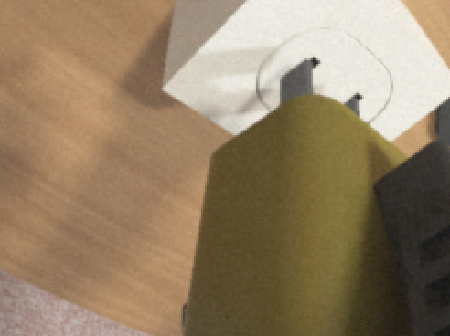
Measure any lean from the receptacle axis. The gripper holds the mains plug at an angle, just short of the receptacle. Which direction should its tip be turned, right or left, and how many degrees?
Left, 9 degrees
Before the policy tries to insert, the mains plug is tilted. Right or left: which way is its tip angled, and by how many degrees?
Right, 9 degrees
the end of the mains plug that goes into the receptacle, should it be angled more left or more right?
left
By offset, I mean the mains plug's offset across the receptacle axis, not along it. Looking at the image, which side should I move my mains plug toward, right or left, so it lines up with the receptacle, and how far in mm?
Right, 1 mm
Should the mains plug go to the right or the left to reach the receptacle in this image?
The right
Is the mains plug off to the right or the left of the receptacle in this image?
The left
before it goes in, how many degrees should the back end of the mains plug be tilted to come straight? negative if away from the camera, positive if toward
+3°
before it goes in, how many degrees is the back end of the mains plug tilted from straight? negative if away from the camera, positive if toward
-3°
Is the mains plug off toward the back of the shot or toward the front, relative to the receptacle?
Toward the front
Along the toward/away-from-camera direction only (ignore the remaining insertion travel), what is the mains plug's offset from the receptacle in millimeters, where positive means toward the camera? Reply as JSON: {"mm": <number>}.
{"mm": 3}
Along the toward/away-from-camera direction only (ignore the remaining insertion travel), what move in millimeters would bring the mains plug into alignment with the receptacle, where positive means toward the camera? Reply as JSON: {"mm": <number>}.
{"mm": -3}
